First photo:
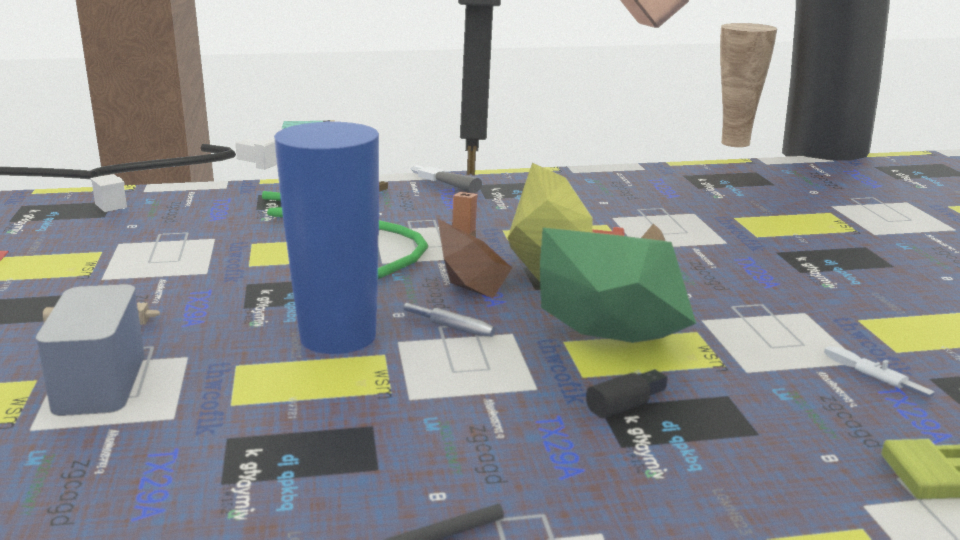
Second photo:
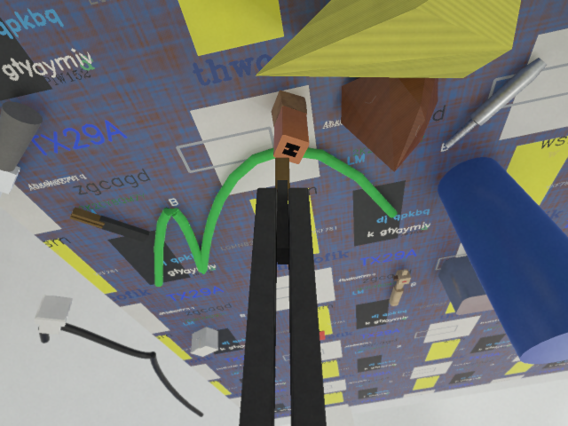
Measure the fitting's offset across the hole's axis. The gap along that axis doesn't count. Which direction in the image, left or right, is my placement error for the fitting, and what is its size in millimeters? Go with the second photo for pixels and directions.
Left, 3.4 mm

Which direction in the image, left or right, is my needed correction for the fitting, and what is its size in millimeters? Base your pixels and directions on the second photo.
Right, 3.4 mm

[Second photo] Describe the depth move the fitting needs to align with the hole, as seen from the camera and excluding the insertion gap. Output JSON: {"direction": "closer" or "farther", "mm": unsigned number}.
{"direction": "farther", "mm": 2.6}

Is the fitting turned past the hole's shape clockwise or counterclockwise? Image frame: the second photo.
counterclockwise
